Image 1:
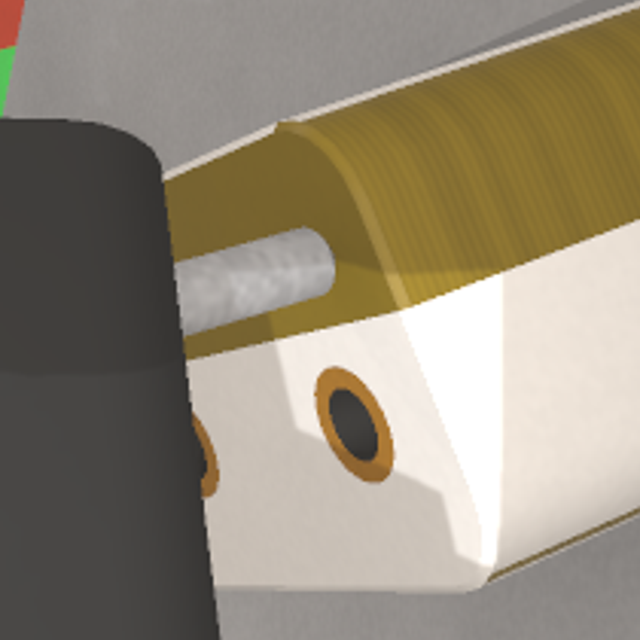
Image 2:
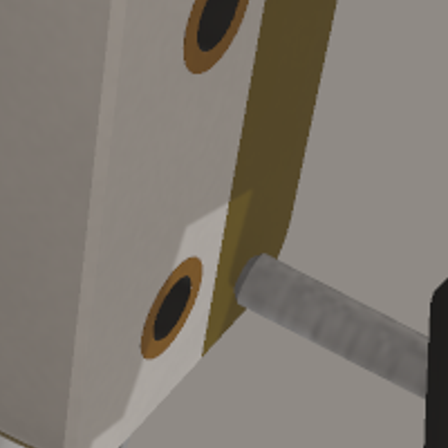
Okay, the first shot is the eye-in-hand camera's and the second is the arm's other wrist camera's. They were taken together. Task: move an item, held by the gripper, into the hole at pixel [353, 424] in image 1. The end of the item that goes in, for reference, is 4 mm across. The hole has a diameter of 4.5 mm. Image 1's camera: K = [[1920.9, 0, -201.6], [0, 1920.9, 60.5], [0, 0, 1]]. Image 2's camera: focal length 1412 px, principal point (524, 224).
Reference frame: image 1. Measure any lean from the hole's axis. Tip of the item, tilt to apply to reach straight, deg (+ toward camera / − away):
6°

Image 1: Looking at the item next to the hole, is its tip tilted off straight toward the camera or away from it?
Its tip is tilted off away from the camera.

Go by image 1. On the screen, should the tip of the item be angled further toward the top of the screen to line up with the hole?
Yes

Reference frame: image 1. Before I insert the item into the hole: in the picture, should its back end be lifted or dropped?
Dropped

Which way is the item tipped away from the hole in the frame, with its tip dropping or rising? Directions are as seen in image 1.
dropping

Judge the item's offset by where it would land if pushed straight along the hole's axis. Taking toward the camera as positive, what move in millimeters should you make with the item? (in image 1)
-4.4 mm

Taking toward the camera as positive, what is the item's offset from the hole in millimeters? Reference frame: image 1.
4.4 mm

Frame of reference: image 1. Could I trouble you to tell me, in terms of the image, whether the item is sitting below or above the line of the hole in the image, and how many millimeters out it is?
Above, 9.5 mm
